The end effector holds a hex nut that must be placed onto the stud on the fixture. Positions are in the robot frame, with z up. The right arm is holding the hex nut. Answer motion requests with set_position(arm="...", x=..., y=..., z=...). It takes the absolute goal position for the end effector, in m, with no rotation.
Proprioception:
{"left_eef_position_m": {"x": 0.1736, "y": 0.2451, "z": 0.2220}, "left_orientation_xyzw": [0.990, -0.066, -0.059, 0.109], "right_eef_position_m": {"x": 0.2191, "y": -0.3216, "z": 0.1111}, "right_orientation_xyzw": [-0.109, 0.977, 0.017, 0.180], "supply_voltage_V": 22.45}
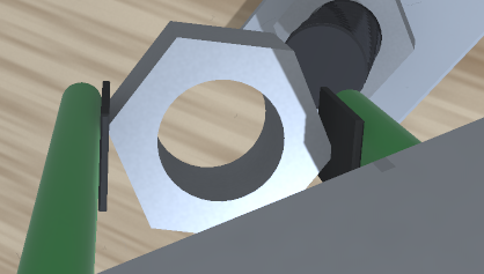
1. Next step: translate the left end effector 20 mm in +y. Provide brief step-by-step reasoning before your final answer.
Now at {"x": 0.1736, "y": 0.2451, "z": 0.2220}
Move by {"x": 0.0000, "y": 0.0200, "z": 0.0000}
x: 0.1736 + 0.0000 = 0.1736
y: 0.2451 + 0.0200 = 0.2651
z: 0.2220 + 0.0000 = 0.2220
=> set_position(arm="left", x=0.1736, y=0.2651, z=0.2220)
